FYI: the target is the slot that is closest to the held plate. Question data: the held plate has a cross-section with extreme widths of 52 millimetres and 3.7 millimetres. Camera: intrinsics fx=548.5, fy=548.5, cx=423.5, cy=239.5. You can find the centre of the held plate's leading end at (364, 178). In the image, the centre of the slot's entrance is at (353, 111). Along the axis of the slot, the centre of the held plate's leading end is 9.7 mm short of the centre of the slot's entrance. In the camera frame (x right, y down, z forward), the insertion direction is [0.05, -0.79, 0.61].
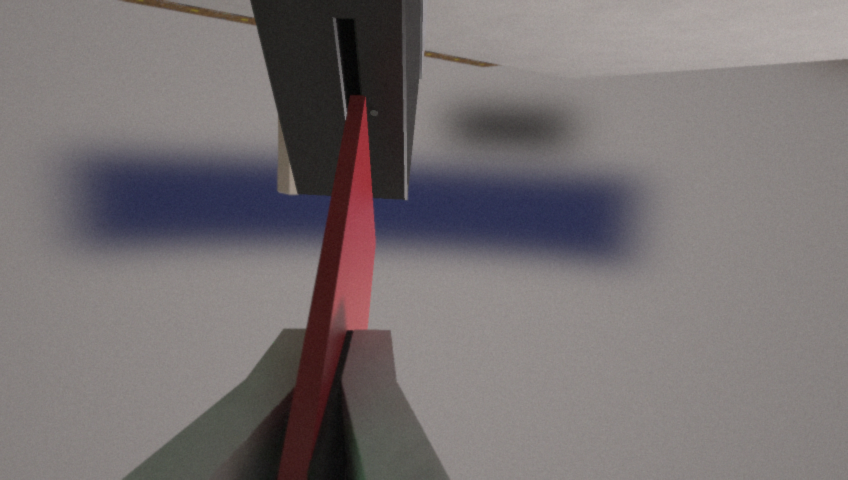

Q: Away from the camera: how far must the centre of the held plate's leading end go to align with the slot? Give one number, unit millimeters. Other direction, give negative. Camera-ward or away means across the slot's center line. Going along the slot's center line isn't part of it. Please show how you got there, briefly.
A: Tip at (364, 178), slot at (353, 111)
Gap along the axis ≈ 9.7 mm
Pushed straight in, it lands at (368, 154)
Its miss has a component of 38.9 px further from the camera
Scale that way ≈ 2.7 px/mm
Offset = 38.9 / 2.7 = 14.4 mm
Answer: -14.4

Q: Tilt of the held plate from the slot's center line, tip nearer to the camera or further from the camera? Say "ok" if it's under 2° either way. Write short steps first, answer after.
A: Tip at (364, 178)
50 mm back along its center line: (345, 326)
If it were straight, that would be at (337, 340)
The difference has a component of 13.2 px nearer to the camera
At about 2.13 px/mm, that's 13.2 / 2.13 = 6.2 mm
Its back end leans asin(6.2 / 50) = 7° that way, so its tip points further from the camera
Answer: Further

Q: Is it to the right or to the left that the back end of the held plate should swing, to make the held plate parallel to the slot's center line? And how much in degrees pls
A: Left, 1°

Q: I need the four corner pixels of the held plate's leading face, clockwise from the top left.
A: (350, 95), (365, 95), (375, 243), (363, 243)

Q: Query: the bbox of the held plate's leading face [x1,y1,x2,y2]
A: [350, 95, 375, 243]

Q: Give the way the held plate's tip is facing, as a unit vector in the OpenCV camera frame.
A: [0.01, -0.72, 0.70]

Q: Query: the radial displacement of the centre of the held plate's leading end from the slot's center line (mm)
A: 15.7 mm
